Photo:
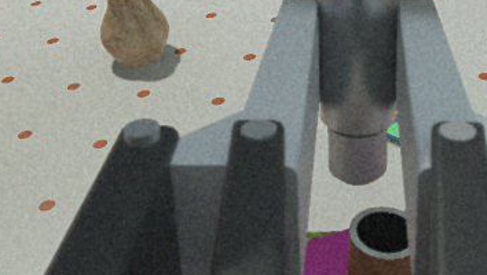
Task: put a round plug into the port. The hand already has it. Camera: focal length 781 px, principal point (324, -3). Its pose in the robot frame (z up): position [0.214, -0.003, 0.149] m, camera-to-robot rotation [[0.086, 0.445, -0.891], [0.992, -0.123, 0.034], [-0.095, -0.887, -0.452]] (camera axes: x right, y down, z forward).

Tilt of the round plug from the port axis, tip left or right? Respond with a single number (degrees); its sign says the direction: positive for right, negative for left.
3.8
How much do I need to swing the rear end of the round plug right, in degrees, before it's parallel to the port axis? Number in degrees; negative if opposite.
3.8
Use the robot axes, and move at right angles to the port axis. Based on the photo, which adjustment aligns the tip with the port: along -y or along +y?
+y
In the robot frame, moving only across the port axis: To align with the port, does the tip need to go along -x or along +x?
+x
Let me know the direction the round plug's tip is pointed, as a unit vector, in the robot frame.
[0.08, -0.09, -0.99]
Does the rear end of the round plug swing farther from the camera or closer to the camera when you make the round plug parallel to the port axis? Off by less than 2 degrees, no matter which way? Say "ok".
Closer
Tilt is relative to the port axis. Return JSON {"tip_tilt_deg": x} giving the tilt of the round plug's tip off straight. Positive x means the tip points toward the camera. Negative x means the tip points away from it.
{"tip_tilt_deg": 4.1}
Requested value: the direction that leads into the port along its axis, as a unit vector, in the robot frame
[0.00, -0.14, -0.99]
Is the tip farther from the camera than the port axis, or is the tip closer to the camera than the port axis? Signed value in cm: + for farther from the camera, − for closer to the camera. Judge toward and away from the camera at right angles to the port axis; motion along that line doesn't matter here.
0.26
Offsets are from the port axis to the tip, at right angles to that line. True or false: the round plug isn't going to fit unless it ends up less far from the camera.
True
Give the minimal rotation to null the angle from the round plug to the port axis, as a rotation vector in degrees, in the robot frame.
[-3, 5, -1]
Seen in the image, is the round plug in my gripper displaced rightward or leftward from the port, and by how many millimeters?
Leftward, 6.9 mm
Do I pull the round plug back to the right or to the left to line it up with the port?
right
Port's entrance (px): (385, 231)
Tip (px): (357, 173)
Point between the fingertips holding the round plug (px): (357, 48)
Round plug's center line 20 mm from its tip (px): (357, 87)
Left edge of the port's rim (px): (356, 228)
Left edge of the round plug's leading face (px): (337, 172)
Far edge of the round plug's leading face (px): (359, 162)
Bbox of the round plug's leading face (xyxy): [337, 162, 377, 185]
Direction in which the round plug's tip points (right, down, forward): [0.01, 0.93, 0.37]
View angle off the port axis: 47.2 degrees
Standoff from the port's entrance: 1.23 cm
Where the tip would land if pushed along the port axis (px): (353, 219)
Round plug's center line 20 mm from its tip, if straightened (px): (364, 92)
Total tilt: 5.6 degrees
